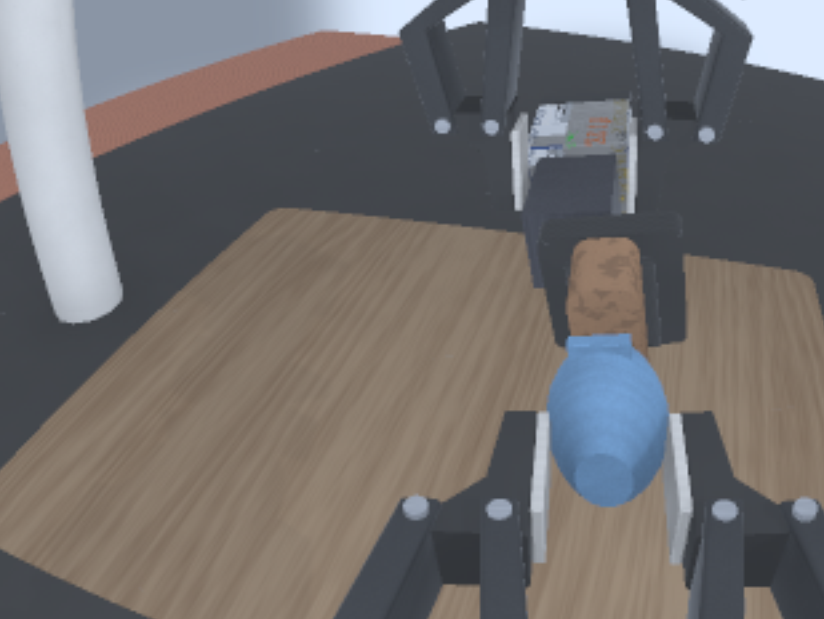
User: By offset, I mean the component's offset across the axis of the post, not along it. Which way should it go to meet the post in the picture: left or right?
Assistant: Left

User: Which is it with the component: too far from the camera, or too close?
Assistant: Too close to the camera, 1.7 mm.

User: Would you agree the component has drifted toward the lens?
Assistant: Yes

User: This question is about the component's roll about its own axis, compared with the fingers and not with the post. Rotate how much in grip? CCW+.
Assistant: -7°

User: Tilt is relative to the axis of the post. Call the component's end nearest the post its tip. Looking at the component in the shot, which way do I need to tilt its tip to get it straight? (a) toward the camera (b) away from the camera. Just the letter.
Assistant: b

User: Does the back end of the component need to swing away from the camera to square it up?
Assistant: No

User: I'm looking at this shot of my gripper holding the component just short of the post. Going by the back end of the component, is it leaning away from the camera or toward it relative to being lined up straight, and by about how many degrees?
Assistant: Away from the camera, 2°
